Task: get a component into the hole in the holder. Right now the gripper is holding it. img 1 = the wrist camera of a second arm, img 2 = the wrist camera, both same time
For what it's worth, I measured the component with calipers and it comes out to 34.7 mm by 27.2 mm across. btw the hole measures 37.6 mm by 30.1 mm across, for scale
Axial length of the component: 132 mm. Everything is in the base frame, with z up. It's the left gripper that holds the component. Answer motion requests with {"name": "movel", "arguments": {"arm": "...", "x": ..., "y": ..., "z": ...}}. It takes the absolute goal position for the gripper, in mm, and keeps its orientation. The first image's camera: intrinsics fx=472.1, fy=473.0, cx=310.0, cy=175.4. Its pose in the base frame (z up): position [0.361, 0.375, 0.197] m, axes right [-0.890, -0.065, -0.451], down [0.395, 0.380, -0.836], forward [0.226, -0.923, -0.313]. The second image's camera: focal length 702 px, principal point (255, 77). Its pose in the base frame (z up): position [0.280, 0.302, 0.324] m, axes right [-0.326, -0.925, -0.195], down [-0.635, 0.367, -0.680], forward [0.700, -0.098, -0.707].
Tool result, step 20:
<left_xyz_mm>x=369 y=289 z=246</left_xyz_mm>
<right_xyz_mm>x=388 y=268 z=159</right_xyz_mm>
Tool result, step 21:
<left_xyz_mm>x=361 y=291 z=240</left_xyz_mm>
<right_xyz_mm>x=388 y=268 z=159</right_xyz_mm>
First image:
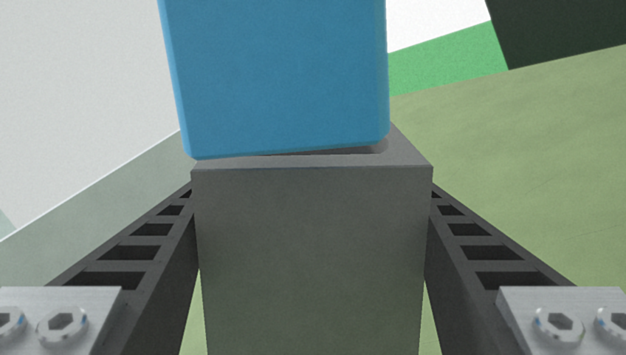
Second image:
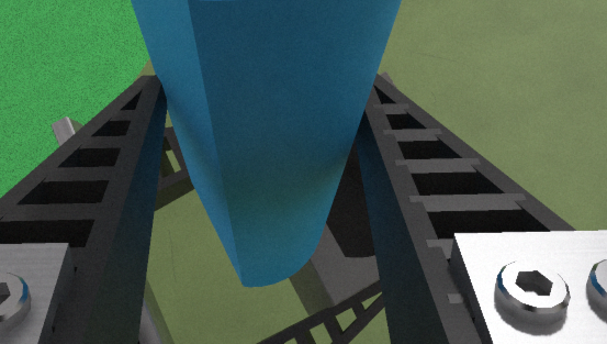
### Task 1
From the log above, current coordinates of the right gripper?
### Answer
x=388 y=268 z=159

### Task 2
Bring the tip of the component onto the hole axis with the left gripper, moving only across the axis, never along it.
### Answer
{"name": "movel", "arguments": {"arm": "left", "x": 361, "y": 263, "z": 238}}

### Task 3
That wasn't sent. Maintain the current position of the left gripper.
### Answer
{"name": "movel", "arguments": {"arm": "left", "x": 361, "y": 291, "z": 240}}
